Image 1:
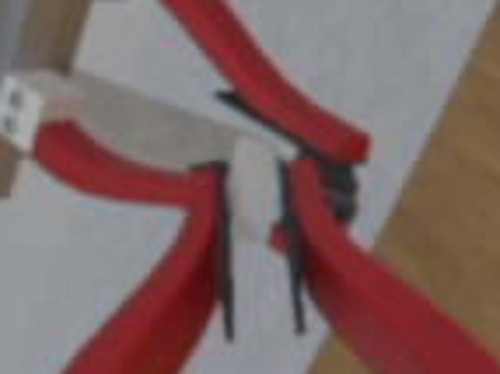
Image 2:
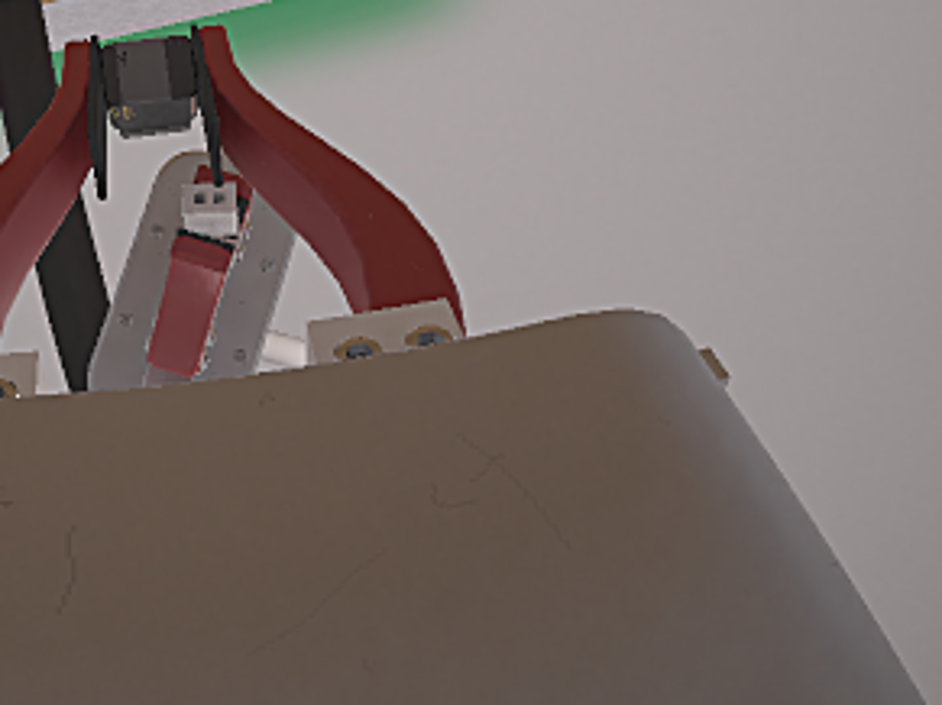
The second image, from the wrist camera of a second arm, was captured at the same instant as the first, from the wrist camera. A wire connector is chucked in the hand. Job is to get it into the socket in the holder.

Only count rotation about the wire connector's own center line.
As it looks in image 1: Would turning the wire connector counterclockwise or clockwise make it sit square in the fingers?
counterclockwise
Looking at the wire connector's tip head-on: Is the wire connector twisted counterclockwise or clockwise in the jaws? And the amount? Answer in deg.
19° counterclockwise
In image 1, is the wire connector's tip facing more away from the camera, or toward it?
away
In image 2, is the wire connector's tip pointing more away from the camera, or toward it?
toward
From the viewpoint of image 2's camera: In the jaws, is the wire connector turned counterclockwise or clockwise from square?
counterclockwise
